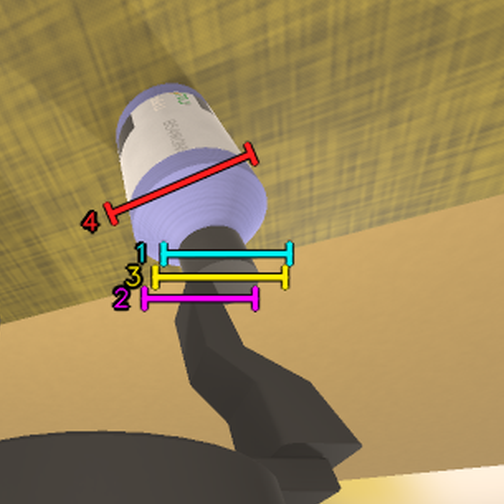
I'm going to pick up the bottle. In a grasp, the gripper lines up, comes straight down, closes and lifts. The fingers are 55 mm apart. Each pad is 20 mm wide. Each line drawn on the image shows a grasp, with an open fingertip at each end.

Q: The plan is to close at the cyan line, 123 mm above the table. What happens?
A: It's held firmly, and lifts cleanly.
